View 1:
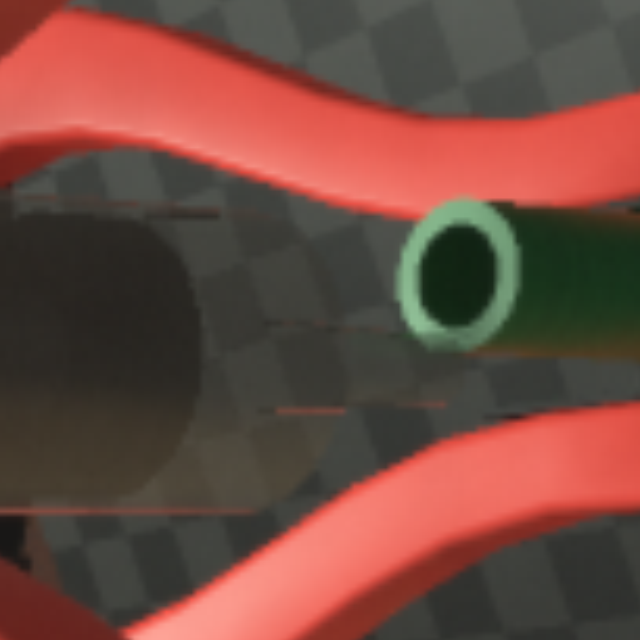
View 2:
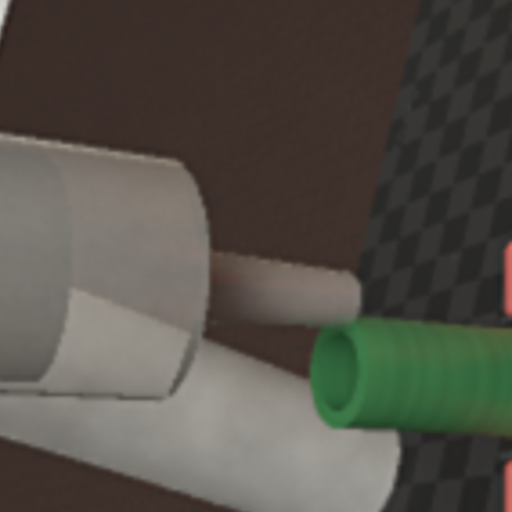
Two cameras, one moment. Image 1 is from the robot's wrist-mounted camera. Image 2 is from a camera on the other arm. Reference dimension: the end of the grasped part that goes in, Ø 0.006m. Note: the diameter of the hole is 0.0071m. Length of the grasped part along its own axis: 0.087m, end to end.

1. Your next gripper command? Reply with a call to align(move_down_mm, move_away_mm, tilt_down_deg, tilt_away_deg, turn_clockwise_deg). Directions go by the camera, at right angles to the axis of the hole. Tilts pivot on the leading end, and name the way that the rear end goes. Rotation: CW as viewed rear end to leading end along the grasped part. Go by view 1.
align(-6.5, -0.6, 0, 0, 0)
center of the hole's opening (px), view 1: (456, 275)
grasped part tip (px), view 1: (439, 372)
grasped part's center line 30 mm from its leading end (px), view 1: (81, 357)
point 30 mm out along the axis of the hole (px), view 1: (95, 253)
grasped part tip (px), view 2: (346, 300)
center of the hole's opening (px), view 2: (338, 371)
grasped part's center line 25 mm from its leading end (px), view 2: (73, 273)
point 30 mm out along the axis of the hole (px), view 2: (5, 350)
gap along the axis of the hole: 0.2 mm
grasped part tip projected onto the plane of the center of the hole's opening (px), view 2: (348, 300)
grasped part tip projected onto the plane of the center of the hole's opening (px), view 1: (441, 372)
